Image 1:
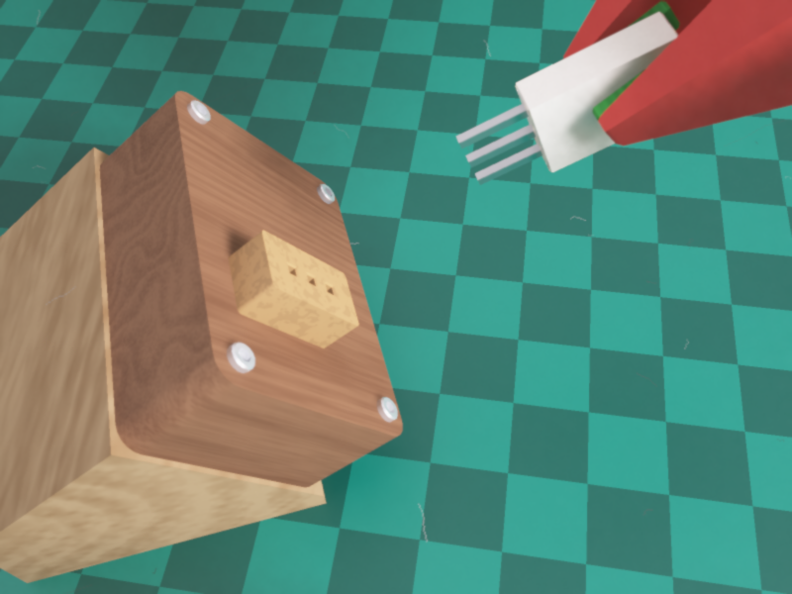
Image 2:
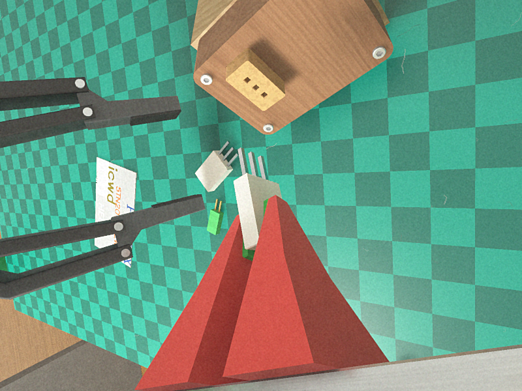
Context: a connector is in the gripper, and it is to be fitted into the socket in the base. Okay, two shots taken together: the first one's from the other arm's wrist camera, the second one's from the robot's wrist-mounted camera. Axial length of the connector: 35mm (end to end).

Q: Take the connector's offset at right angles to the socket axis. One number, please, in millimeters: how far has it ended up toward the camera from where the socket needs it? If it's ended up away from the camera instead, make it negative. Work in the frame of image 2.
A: +0.9 mm
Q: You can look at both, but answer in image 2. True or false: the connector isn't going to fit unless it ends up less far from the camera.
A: False
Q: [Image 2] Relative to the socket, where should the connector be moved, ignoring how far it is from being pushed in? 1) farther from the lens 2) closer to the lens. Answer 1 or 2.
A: 1
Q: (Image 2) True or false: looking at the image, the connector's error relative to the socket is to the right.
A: False
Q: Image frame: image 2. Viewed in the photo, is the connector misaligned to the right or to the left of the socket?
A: Left
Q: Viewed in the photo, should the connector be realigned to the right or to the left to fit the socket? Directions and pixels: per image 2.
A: Right
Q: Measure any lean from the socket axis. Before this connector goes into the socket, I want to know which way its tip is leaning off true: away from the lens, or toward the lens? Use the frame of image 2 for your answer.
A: Toward the lens
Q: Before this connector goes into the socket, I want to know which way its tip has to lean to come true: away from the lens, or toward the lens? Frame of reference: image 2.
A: Away from the lens
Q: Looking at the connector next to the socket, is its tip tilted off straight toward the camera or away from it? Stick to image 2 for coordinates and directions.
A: Its tip is tilted off toward the camera.
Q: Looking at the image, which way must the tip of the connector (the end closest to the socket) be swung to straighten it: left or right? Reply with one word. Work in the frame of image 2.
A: right
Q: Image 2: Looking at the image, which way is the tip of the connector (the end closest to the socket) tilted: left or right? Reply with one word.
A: left
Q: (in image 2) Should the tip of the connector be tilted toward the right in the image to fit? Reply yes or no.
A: yes
